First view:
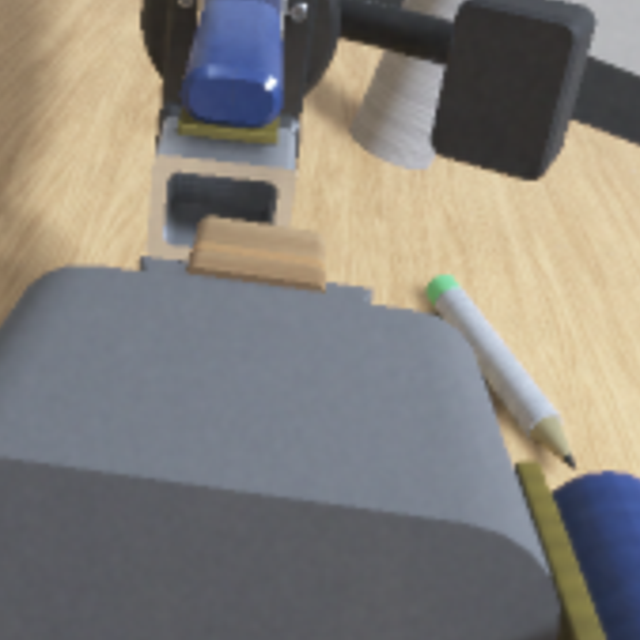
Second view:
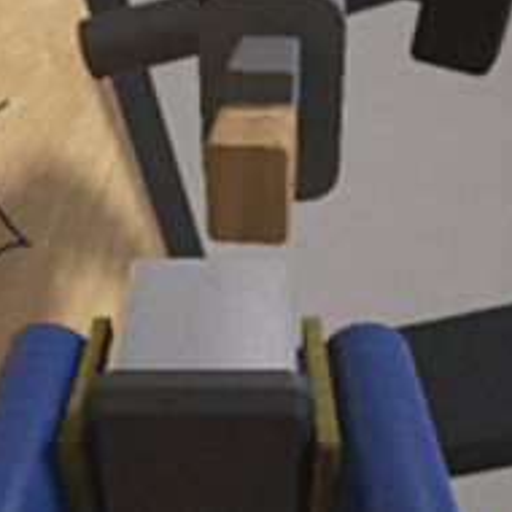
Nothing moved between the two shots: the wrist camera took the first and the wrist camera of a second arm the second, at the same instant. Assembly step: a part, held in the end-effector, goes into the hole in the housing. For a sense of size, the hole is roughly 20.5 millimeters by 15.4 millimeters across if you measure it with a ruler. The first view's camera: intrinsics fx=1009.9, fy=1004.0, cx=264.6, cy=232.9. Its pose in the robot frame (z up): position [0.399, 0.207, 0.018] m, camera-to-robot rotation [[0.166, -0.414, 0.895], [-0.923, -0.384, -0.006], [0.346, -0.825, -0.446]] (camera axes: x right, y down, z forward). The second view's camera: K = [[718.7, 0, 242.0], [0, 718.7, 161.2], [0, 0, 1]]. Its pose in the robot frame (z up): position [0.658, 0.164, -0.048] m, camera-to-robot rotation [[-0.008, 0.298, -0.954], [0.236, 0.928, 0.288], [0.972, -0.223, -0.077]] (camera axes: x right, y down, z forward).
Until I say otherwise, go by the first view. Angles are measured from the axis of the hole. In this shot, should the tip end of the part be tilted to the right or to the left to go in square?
It should be tilted to the left.

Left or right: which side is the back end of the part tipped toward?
Left

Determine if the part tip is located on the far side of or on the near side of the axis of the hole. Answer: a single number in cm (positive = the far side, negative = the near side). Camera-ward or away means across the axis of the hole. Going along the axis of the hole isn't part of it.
-0.49

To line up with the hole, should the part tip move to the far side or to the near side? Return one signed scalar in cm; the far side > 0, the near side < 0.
0.49

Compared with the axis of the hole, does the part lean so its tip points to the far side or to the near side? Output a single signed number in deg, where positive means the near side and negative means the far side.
-7

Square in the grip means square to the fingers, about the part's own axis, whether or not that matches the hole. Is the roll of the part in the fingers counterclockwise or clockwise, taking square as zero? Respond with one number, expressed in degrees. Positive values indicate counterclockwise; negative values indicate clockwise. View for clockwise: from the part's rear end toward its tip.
-7
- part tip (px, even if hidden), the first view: (257, 264)
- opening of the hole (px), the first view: (220, 214)
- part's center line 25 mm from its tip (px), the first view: (248, 330)
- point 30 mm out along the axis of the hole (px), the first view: (211, 293)
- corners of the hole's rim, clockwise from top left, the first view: (168, 170), (279, 183), (269, 256), (162, 244)
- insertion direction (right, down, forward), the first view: [0.01, -0.44, 0.90]
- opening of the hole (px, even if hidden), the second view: (210, 336)
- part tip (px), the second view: (246, 196)
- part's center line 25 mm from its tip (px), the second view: (260, 142)
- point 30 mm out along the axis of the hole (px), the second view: (217, 225)
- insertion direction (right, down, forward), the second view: [0.00, 0.45, -0.89]
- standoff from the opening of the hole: 2.83 cm
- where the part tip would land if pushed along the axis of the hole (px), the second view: (247, 296)
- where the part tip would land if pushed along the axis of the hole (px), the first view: (260, 193)

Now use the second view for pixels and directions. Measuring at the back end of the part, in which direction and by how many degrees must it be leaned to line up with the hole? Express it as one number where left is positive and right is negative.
+7°

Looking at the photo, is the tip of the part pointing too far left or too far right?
It's pointing too far left.
